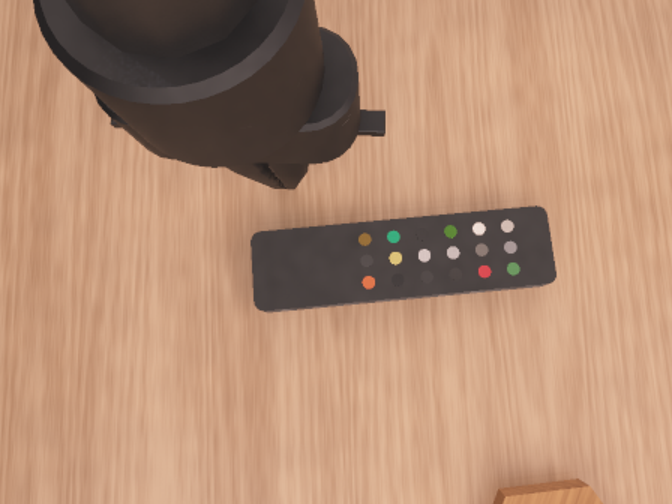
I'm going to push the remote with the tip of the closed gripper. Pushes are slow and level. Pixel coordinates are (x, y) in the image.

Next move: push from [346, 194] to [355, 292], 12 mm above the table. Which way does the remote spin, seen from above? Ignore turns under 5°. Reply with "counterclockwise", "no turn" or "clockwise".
counterclockwise
